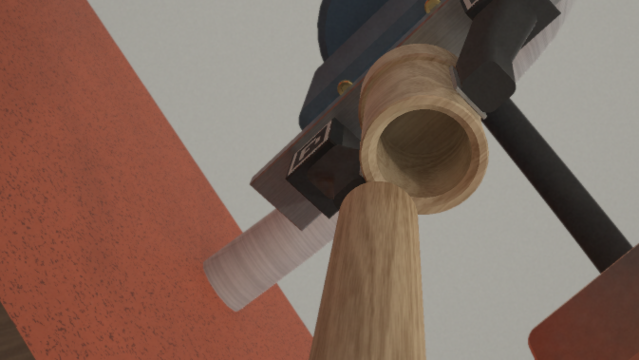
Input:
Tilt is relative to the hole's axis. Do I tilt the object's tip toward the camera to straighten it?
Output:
Yes.
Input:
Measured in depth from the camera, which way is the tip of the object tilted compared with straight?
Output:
Away from the camera
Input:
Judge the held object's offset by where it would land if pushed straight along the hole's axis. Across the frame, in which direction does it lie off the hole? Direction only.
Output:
left
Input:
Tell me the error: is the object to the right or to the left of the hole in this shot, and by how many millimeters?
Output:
To the left, 9.8 millimeters
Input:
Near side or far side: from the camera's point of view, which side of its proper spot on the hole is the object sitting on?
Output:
Far side
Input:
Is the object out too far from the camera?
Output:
Yes
